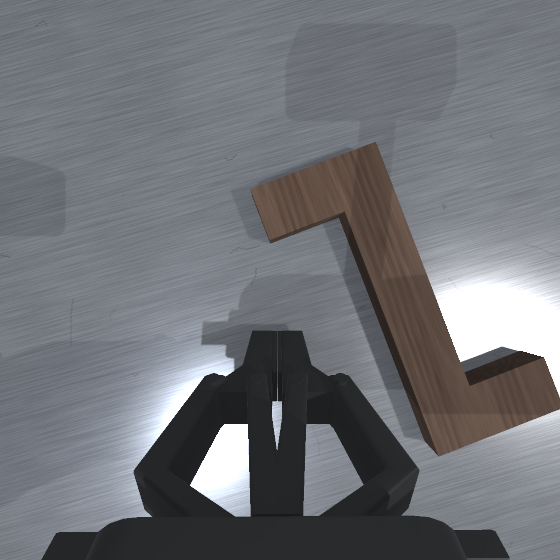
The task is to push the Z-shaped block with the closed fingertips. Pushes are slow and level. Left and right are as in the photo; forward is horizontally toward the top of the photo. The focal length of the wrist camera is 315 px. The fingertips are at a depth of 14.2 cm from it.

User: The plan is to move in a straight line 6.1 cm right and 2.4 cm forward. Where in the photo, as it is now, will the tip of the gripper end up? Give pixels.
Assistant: (412, 291)

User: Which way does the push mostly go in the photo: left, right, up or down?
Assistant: right

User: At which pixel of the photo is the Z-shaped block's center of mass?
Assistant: (401, 297)

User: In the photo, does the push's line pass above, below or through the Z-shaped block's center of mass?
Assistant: Through it

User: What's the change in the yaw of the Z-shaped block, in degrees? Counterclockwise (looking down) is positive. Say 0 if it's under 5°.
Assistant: 0
